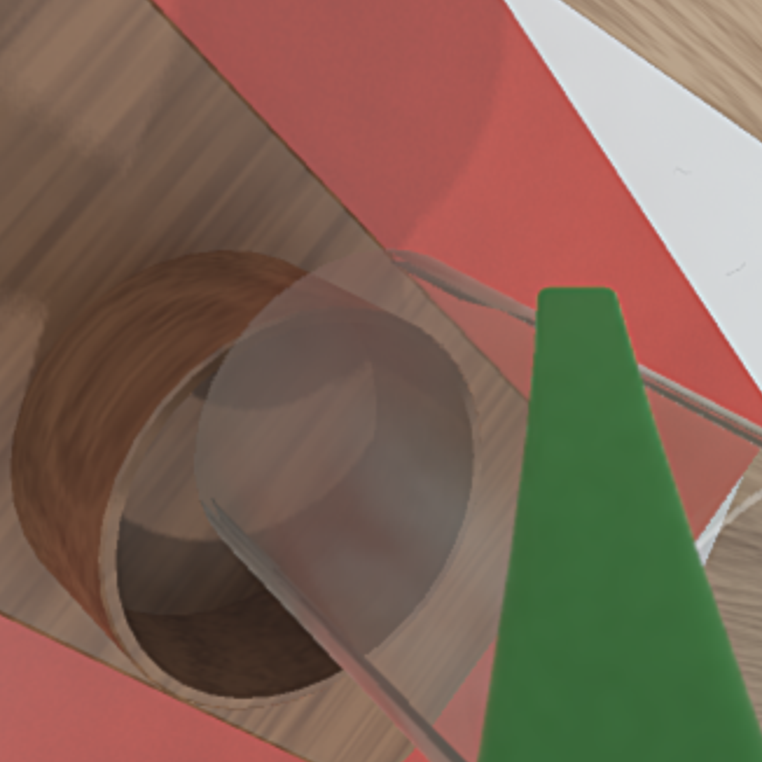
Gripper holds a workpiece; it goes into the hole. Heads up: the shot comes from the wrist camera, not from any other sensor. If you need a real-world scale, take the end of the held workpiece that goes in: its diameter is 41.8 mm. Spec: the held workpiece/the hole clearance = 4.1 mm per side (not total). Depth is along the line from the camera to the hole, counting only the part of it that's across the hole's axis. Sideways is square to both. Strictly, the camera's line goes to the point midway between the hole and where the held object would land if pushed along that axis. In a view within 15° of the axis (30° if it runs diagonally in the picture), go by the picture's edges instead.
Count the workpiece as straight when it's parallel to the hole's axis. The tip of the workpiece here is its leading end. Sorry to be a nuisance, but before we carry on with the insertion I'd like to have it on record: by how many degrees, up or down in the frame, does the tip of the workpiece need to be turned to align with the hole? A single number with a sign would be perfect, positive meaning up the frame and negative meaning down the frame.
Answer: -4°
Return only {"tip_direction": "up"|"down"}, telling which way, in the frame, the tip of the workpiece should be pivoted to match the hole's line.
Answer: {"tip_direction": "down"}
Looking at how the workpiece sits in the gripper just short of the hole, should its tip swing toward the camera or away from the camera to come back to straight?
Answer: Its tip should swing 6° away from the camera.
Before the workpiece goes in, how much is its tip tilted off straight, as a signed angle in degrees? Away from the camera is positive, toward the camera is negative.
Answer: -6°
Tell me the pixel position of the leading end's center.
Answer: (354, 414)
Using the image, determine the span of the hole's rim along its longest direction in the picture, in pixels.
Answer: 416 px
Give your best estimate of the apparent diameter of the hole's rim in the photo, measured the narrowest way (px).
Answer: 309 px
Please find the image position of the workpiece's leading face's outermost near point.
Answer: (243, 332)
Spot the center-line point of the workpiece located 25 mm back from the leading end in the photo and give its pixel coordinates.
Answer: (490, 516)
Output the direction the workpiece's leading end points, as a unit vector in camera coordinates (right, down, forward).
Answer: [-0.68, -0.44, 0.58]
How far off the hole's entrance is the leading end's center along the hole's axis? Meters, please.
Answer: 0.0028 m
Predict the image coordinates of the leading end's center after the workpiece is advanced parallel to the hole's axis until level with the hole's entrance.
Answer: (341, 406)
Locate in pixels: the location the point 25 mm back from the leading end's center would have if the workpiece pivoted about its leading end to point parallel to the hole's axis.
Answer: (485, 494)
